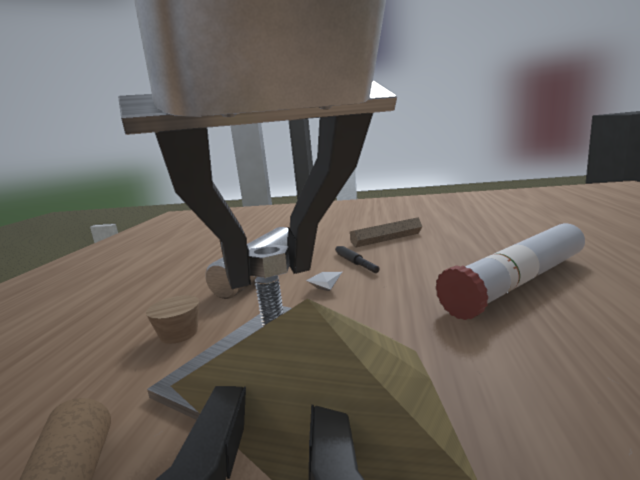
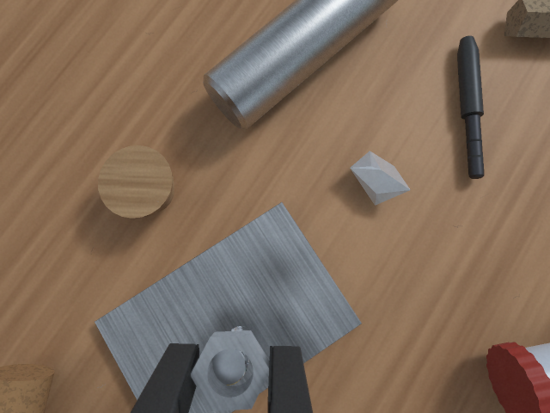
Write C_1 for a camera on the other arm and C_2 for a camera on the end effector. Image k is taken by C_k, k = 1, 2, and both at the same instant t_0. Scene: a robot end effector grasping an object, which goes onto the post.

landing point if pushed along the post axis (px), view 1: (270, 276)

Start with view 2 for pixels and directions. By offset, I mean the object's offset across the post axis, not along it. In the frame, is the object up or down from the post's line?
It's up from the line in the frame.

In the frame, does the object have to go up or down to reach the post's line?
It has to go down in the frame.
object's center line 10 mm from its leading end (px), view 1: (266, 250)
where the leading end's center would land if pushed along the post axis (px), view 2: (234, 361)
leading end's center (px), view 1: (269, 270)
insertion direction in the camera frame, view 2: [0.01, 0.16, 0.99]
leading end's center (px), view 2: (233, 363)
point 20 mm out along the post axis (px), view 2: (217, 386)
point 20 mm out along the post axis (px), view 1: (261, 238)
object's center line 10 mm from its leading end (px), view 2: (230, 372)
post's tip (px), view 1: (266, 278)
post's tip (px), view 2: (227, 366)

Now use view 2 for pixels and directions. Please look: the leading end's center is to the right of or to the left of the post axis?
right

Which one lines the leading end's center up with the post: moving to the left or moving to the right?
left
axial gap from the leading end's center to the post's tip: 3.0 mm

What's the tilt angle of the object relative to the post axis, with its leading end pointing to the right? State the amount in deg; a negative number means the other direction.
-1
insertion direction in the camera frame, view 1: [0.09, 0.95, 0.29]

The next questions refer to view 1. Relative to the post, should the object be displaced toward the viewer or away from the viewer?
Toward the viewer

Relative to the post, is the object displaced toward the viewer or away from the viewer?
Away from the viewer
